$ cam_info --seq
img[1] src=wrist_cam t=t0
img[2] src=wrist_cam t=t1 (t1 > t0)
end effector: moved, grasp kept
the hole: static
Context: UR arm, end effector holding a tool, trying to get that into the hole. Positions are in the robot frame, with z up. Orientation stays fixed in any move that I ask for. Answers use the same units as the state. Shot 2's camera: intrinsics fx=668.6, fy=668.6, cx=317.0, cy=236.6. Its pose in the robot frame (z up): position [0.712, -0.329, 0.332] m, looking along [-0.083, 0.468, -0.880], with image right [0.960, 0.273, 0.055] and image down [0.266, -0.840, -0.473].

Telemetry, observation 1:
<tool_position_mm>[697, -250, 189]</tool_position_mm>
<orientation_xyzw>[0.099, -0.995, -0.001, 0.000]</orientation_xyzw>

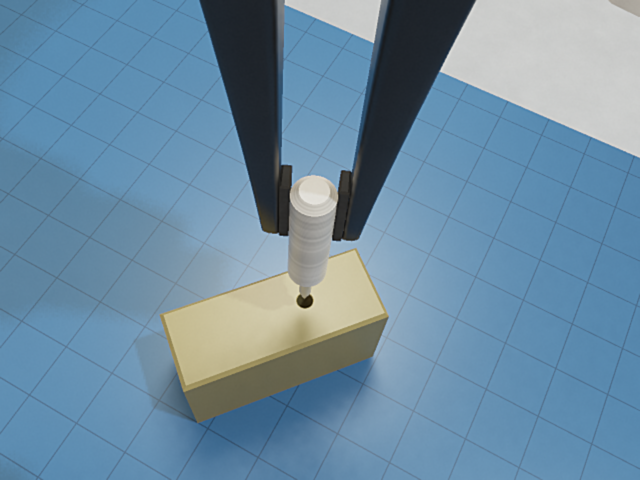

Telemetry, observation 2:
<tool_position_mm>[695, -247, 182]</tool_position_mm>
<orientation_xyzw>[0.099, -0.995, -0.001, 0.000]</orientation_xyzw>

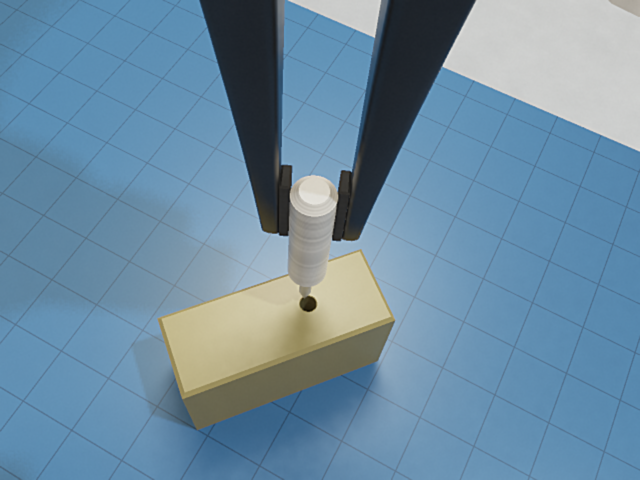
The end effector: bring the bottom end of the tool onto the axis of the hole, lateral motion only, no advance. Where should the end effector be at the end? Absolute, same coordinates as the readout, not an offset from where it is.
[697, -249, 182]
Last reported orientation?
[0.099, -0.995, -0.001, 0.000]
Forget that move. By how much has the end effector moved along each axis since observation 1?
[-2, 3, -7]
